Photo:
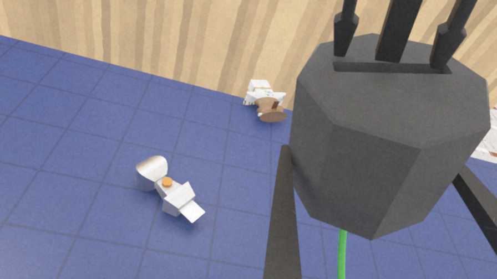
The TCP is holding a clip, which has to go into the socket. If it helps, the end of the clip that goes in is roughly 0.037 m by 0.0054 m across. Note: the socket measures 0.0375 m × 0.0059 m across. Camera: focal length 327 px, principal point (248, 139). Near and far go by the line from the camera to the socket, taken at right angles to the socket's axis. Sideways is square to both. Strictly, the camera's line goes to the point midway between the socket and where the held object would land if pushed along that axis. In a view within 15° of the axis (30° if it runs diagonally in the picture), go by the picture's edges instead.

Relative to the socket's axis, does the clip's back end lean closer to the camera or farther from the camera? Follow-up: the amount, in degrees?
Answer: 4° closer
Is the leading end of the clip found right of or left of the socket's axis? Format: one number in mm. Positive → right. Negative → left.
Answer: -2.4
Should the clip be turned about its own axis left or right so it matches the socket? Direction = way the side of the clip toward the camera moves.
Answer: right
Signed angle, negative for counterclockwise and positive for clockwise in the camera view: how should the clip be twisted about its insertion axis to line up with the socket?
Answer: -13°
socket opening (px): (391, 67)
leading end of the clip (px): (386, 57)
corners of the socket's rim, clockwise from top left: (332, 61), (446, 64), (453, 74), (334, 71)
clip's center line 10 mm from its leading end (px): (395, 29)
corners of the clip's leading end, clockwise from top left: (335, 46), (441, 59), (443, 69), (333, 56)
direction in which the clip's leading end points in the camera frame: [0.04, 0.65, 0.76]
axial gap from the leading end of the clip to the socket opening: 2.8 mm
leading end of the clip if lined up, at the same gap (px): (393, 60)
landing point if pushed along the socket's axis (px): (384, 65)
